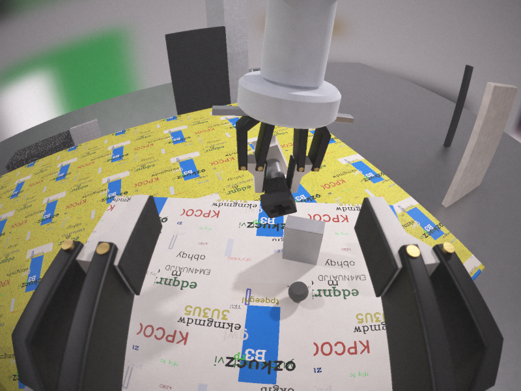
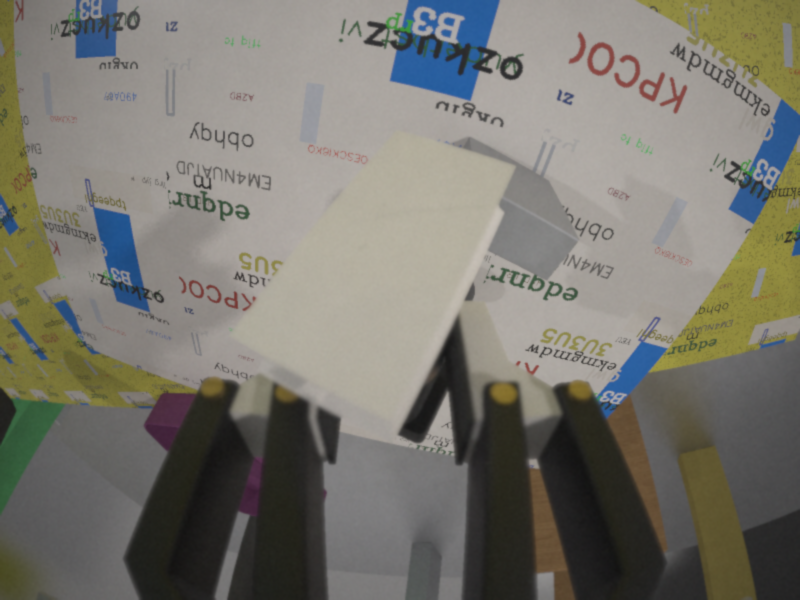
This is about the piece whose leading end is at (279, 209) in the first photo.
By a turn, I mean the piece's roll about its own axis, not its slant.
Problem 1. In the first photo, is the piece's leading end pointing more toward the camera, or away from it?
Toward

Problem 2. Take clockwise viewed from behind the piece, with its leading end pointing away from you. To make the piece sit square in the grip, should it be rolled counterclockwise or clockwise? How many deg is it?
Counterclockwise, 26 degrees

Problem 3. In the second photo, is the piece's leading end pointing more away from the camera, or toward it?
Away
